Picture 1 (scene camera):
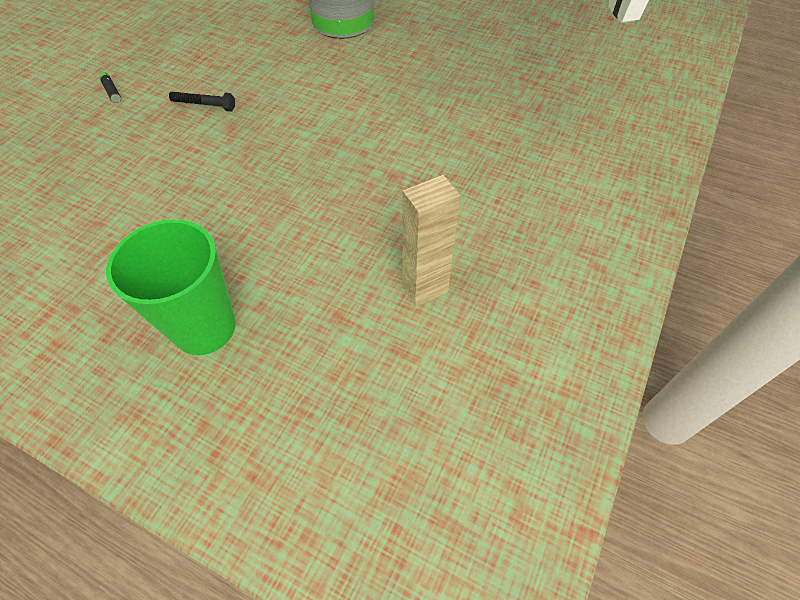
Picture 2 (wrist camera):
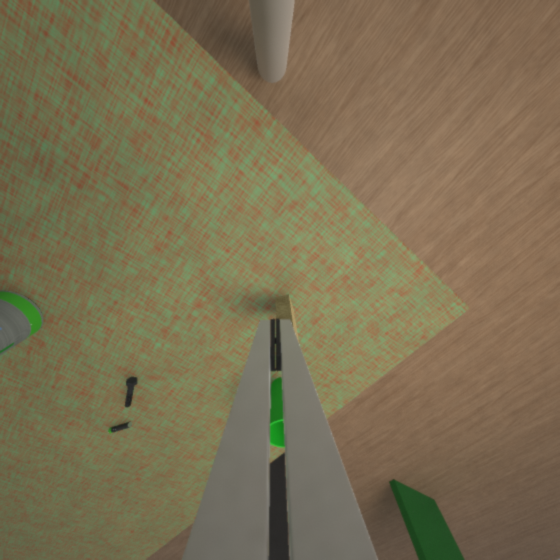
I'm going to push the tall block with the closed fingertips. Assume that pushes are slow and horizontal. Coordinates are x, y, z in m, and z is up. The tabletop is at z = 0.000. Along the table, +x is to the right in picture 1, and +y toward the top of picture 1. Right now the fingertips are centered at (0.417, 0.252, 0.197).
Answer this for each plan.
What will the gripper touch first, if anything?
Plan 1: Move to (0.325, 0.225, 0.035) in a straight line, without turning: The tall block
